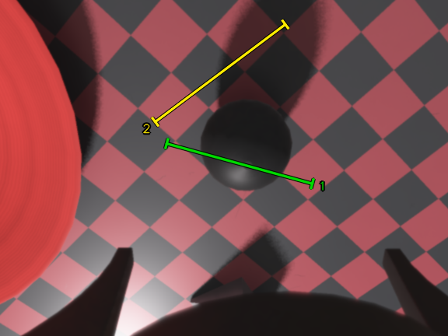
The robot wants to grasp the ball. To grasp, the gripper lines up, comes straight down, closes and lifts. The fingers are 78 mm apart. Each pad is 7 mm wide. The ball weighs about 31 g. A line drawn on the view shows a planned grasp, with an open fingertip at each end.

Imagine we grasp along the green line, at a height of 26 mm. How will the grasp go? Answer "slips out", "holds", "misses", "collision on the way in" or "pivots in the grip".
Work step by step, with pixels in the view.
Open fingertips: (166, 143) and (312, 183)
Way in: clear.
The fingers overlap it by 19 mm from their tips.
Width at the pads: 43 mm
Once gripped, the pads press on it about 20° from head-on.
Weight: about 31 g
Center of mass: (245, 145), 9 mm horizontally from the middle of where it's gripped
The pads can hold that.
Answer: holds
